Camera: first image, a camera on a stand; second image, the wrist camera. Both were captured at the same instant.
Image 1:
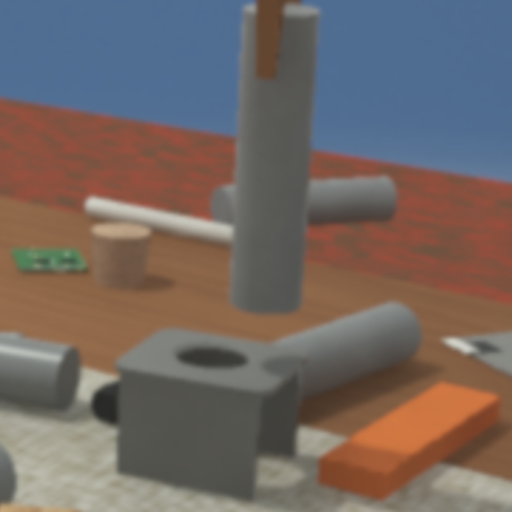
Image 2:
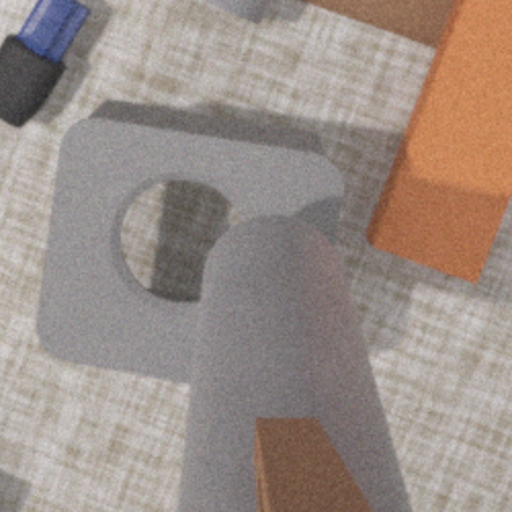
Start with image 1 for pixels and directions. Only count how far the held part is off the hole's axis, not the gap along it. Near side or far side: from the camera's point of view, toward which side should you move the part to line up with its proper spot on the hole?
Far side

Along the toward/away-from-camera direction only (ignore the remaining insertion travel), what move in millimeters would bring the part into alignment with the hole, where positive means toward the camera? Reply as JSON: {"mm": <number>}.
{"mm": -4.0}

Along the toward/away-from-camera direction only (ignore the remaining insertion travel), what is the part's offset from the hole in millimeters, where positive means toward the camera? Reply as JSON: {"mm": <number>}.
{"mm": 4.0}

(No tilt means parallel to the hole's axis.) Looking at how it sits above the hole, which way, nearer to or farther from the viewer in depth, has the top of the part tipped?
Toward the viewer

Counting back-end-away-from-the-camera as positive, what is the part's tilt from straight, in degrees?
-2.6 degrees

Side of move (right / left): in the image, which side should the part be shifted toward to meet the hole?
Left

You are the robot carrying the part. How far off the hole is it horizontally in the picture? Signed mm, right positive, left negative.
+18.0 mm

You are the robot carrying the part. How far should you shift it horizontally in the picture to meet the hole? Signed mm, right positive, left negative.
-18.0 mm
